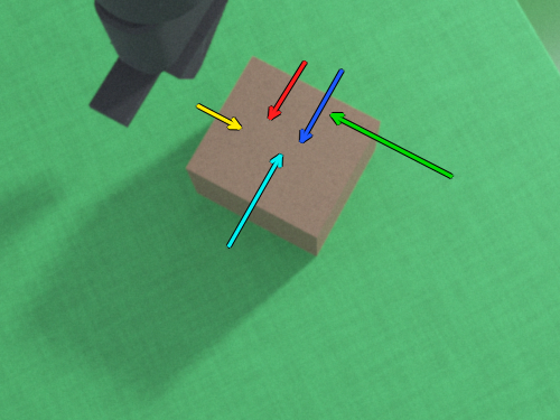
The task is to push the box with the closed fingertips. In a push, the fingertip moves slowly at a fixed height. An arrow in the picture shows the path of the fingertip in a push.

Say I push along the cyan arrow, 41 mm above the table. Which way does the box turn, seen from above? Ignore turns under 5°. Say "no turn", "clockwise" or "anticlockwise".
no turn
